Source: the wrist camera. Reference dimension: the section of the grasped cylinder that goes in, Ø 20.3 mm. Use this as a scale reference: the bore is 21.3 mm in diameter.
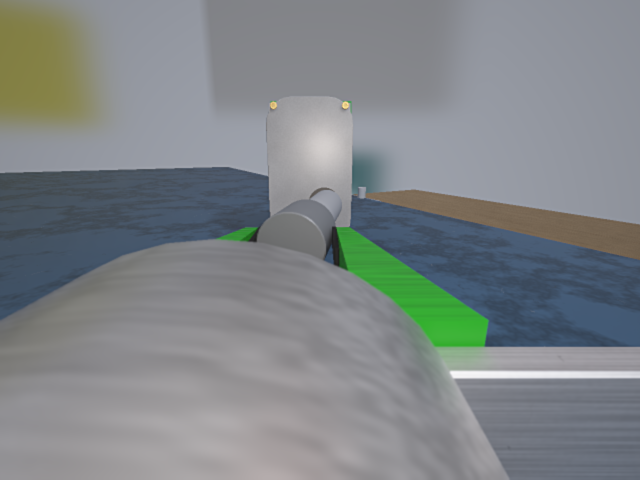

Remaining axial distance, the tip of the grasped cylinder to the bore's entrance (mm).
Unclear from nearly end-on: roughly 0 to 23 mm. A side view would help.

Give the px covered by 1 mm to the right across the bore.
1.4

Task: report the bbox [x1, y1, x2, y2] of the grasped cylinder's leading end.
[314, 191, 339, 217]

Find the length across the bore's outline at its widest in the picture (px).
31 px

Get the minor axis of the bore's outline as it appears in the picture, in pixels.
30 px

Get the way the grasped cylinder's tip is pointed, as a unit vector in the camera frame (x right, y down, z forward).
[0.16, -0.27, 0.95]

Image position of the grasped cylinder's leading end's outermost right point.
[340, 205]

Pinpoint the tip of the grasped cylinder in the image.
[327, 204]

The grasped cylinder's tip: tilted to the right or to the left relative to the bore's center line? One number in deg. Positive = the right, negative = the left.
9

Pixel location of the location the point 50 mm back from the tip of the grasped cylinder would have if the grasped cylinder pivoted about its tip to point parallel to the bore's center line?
[328, 221]

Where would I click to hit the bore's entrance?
[324, 203]

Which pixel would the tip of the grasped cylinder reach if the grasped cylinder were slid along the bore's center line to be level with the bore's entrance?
[327, 202]

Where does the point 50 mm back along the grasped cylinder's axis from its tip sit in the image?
[313, 220]
